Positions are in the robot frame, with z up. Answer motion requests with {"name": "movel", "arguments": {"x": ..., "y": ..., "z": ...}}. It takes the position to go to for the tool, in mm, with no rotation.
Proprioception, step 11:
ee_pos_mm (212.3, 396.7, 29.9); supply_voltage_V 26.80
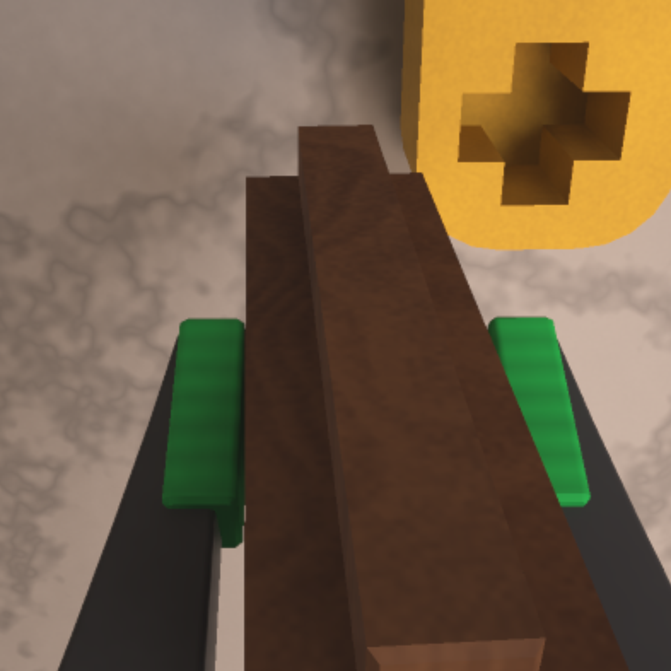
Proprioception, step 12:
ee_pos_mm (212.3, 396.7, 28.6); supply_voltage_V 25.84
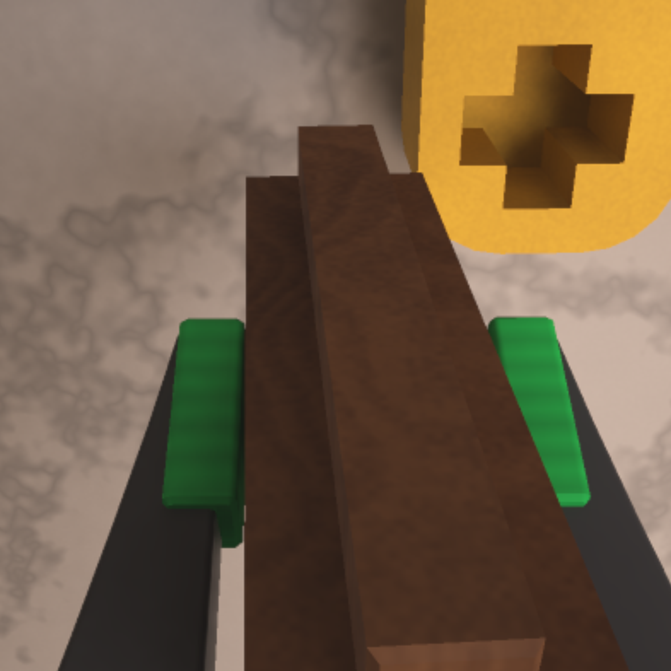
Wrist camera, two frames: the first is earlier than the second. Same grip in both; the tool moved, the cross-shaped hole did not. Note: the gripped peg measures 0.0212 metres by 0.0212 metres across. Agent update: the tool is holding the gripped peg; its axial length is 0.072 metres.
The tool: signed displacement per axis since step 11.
(0.0, 0.0, -1.3)
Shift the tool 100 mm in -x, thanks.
{"name": "movel", "arguments": {"x": 112.3, "y": 396.7, "z": 28.6}}
